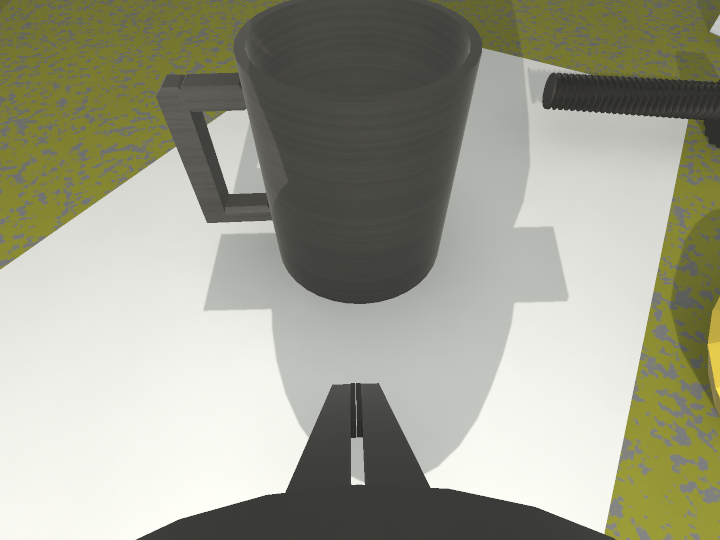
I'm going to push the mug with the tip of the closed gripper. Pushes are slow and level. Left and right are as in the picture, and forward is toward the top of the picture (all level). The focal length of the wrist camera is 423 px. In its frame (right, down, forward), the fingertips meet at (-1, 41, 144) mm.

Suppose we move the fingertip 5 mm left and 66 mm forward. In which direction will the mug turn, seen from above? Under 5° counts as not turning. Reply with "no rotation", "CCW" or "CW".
no rotation
